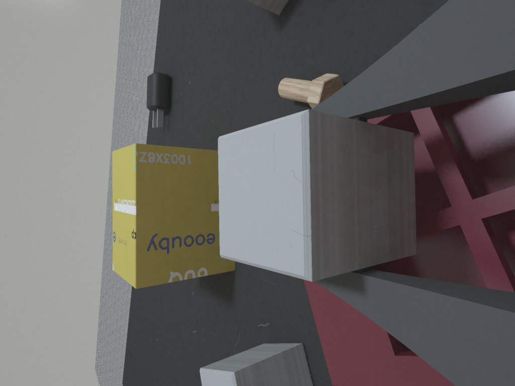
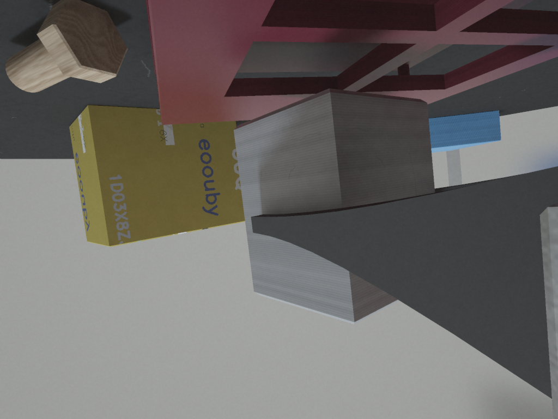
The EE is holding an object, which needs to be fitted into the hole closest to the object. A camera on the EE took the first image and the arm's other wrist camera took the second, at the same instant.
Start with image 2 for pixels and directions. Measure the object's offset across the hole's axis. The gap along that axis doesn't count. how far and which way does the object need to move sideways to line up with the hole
4.2 mm left

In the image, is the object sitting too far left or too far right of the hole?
Right

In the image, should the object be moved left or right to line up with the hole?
Left

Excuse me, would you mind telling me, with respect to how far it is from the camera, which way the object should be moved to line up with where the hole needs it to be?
Nearer the camera
